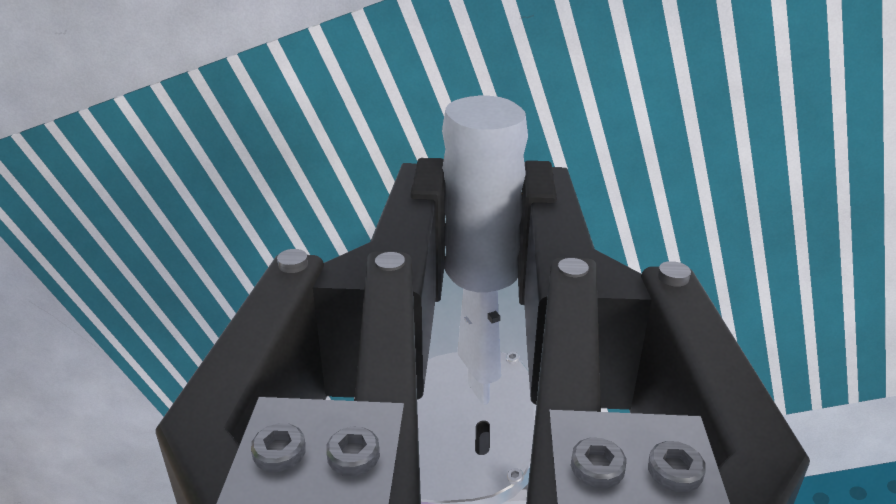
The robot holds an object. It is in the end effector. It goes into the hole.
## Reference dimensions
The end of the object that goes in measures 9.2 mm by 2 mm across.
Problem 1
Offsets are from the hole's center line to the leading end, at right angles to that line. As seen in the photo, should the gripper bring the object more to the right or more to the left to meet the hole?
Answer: It should bring it more to the left.
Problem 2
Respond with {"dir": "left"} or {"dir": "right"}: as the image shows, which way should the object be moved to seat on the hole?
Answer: {"dir": "left"}
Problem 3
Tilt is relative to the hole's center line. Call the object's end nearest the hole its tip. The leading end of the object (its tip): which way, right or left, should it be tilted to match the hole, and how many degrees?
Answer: Right, 11°
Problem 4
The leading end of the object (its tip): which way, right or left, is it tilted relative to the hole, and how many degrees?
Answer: Left, 11°
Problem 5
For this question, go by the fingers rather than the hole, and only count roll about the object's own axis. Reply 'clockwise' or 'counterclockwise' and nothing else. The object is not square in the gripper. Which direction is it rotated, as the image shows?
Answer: counterclockwise
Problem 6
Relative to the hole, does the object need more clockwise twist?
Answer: Yes.
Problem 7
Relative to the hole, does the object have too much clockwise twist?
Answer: No.
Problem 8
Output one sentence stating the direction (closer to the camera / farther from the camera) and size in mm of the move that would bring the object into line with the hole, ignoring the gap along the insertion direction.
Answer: Move it 0.7 mm farther from the camera.
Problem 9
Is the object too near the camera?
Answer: Yes
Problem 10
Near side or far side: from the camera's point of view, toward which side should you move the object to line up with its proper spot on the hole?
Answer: Far side
